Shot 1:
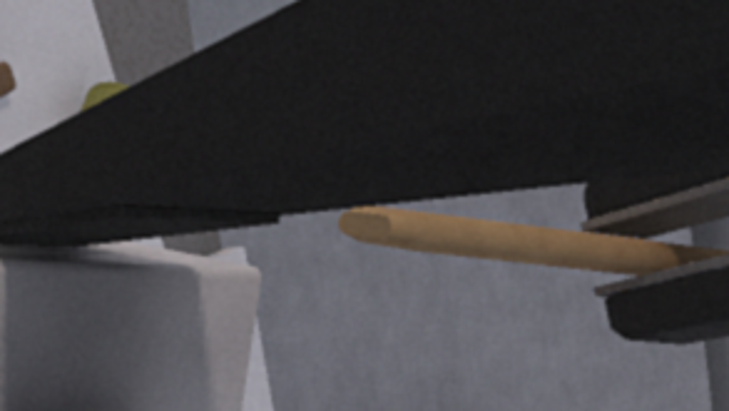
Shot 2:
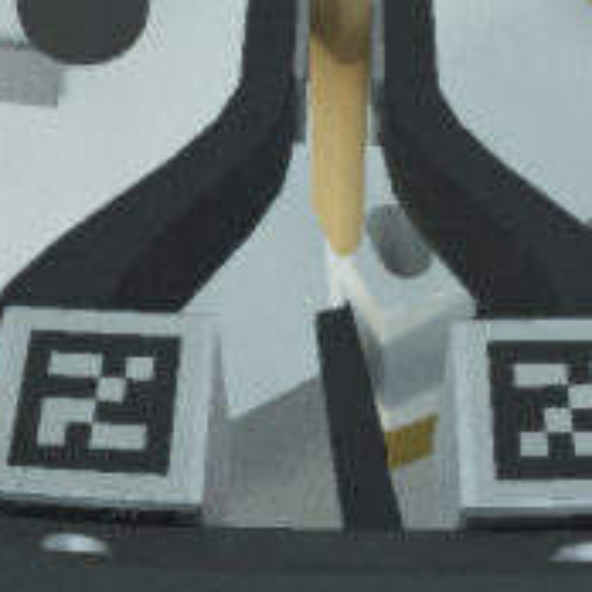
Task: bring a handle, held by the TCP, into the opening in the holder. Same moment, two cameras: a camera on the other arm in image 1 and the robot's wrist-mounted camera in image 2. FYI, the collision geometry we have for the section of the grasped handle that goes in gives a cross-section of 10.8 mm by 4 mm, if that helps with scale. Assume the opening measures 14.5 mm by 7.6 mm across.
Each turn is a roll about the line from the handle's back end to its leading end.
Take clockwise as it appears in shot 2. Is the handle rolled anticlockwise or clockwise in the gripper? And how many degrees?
24° anticlockwise
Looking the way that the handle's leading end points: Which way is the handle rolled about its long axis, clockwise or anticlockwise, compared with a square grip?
anticlockwise
